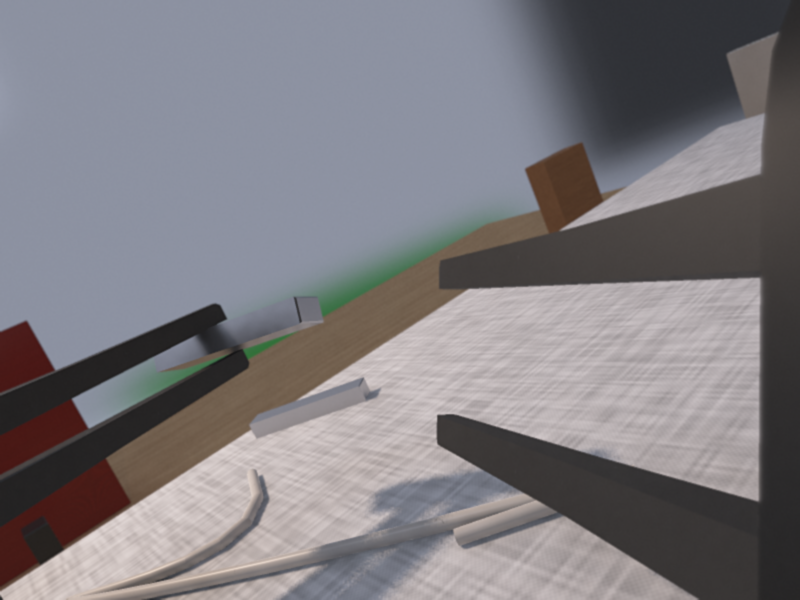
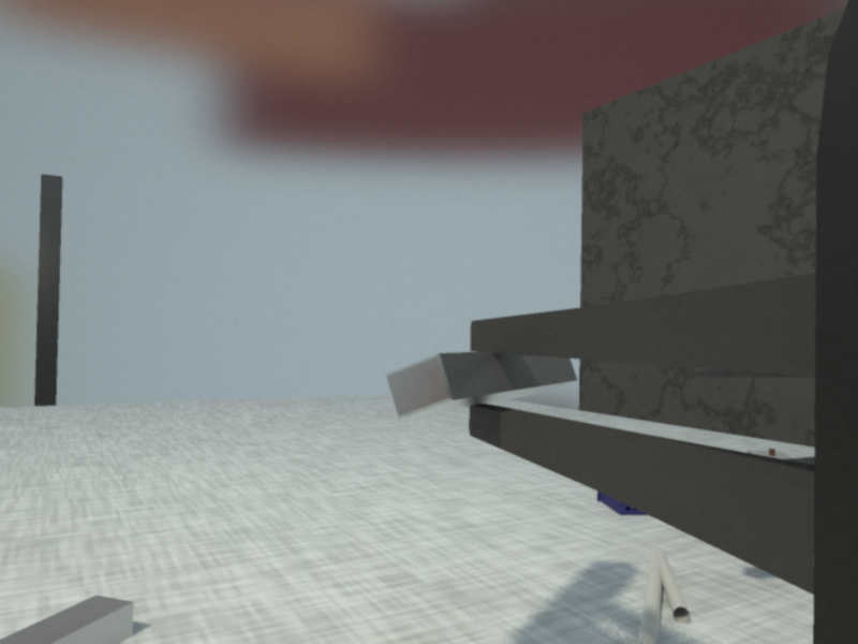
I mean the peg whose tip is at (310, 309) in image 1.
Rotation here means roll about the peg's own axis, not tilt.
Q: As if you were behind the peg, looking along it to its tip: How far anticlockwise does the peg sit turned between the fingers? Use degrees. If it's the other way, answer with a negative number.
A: 21
